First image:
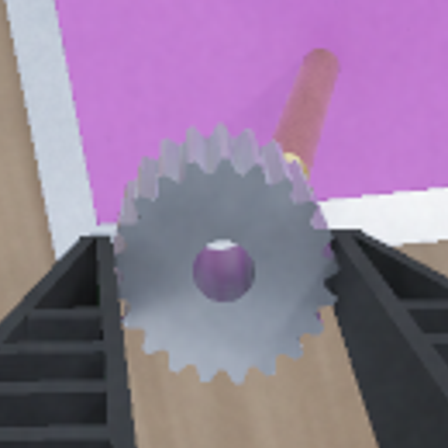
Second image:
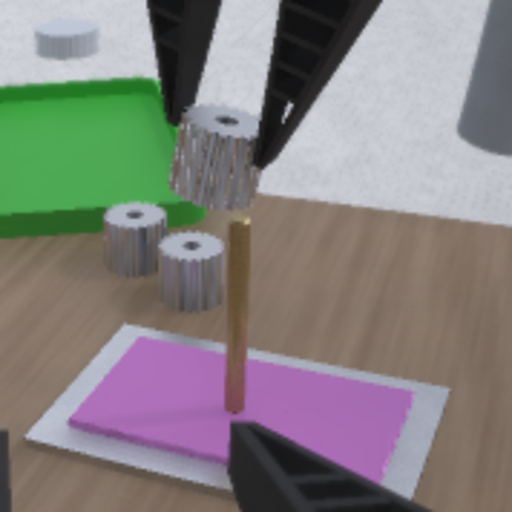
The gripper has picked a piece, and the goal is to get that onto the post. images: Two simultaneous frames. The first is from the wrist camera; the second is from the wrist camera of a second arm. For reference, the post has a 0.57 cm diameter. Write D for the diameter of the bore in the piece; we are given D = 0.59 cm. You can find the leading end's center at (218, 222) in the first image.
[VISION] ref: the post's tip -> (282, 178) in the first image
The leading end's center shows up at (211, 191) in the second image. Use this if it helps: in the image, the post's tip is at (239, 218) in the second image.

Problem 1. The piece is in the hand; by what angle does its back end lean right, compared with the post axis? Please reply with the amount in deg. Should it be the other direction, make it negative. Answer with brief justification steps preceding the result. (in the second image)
Leading end at (211, 191)
10 mm back along its center line: (219, 154)
If it were straight, that would be at (211, 153)
The difference has a component of 8.0 px right
At about 4.1 px/mm, that's 8.0 / 4.1 = 2.0 mm
Its back end leans asin(2.0 / 10) = 12° that way, so its leading end points left
So: 12
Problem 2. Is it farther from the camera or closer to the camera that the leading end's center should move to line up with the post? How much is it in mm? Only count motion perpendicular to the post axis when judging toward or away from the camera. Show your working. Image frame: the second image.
The second image: leading end at (211, 191), post at (239, 218)
The first image: leading end at (218, 222), post at (282, 178)
Let g be the gap along the axis, d the offset away from the second image's camera, and s the offset to the right in the second image
s ≈ -7.0 mm
In the second image it looks 6.4 mm out along the axis: 0.91 g + 0.42 d + 0.01 s = 6.4
In the first image it looks 6.9 mm out along the axis: 0.32 g - 0.65 d - 0.69 s = 6.9
Solving: g = 7.0 mm, d = 0.3 mm
So: 0.3 mm closer
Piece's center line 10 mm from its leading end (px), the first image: (221, 247)
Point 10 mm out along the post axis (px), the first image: (273, 207)
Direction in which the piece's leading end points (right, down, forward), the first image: [0.08, -0.07, 0.99]
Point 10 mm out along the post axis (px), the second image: (240, 180)
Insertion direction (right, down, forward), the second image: [0.07, 0.91, 0.42]
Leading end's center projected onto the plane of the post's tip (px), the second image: (211, 217)
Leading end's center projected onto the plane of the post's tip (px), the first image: (227, 202)
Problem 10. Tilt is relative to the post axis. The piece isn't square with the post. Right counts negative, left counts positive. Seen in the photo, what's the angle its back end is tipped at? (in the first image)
-7°
